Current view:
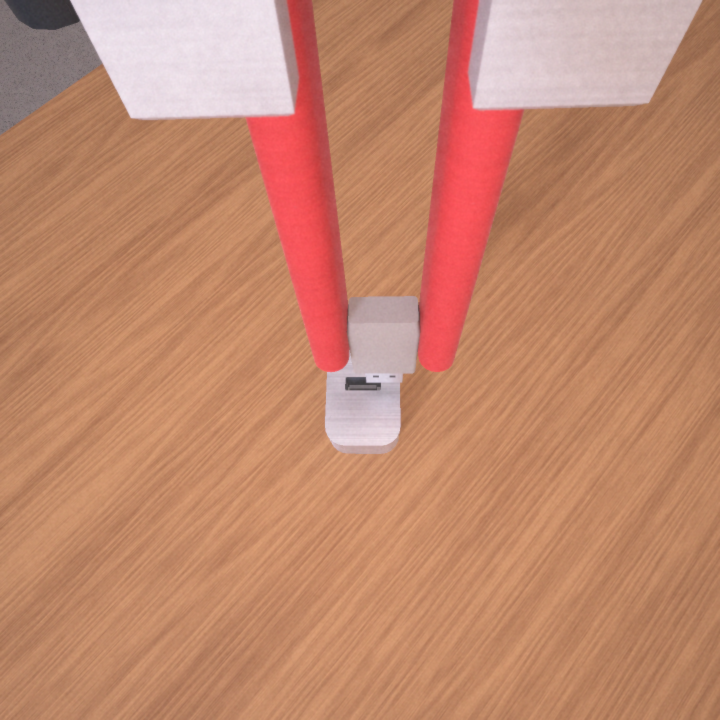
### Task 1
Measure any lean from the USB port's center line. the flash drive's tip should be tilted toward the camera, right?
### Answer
no
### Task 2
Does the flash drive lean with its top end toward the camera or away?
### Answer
away
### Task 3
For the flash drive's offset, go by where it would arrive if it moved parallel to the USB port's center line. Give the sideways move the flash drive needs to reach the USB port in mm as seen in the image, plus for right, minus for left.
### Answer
-7.5 mm
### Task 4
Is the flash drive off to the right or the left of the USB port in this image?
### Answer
The right
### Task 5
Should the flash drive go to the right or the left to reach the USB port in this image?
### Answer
The left
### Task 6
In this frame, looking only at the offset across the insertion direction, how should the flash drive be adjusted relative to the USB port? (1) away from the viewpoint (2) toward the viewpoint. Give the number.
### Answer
1
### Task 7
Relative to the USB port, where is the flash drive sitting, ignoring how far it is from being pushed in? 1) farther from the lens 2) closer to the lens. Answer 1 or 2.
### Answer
2
